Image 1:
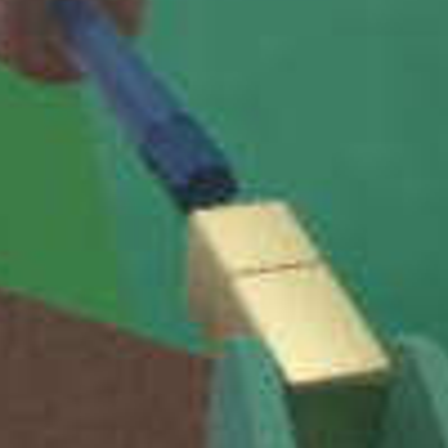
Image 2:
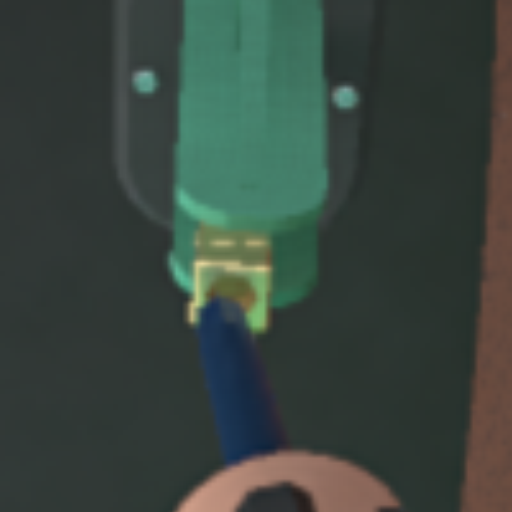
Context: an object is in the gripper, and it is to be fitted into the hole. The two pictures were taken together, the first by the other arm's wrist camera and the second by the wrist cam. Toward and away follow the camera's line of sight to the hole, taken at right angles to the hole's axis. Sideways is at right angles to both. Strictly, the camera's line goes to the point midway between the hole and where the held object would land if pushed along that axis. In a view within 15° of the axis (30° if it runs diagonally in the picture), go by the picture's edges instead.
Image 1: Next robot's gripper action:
Tilt the object's tail end 3° right and 6° to the near side, pivoting on its tip. Turn it 20° counterclockwise, as seen from its tail end. Shift the object 0.8 mm left and 1.1 mm to the far side. Then push it straight in.
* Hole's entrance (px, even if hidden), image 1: (232, 250)
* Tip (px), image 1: (207, 190)
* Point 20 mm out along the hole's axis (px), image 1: (167, 140)
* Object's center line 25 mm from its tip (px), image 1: (135, 96)
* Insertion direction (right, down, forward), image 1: [0.22, 0.64, -0.74]
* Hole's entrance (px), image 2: (231, 297)
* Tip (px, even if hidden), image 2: (220, 318)
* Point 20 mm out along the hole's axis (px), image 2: (230, 354)
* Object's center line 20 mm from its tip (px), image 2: (238, 383)
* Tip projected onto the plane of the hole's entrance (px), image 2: (221, 297)
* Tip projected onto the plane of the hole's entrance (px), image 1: (235, 237)
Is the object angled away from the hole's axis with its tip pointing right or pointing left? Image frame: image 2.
Left
